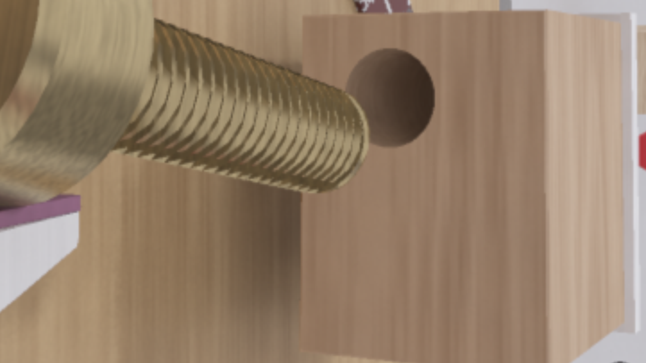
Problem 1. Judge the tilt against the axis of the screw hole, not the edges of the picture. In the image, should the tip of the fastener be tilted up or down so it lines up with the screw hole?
up
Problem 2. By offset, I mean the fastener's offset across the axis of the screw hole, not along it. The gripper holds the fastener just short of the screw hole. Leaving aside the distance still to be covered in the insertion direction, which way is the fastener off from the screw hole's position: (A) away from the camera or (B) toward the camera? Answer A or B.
B
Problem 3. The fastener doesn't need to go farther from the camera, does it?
Yes, it does.
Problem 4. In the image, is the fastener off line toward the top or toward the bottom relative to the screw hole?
Toward the bottom
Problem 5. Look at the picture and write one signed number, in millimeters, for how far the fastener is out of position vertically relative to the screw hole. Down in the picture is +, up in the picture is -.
+6 mm
